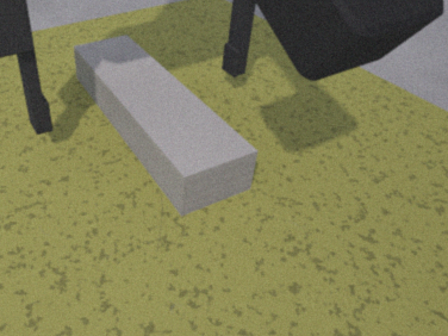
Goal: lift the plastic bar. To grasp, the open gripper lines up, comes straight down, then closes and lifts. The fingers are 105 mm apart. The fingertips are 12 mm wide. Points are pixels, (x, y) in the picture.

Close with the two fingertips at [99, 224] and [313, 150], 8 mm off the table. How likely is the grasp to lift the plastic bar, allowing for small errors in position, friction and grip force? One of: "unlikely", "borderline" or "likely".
likely
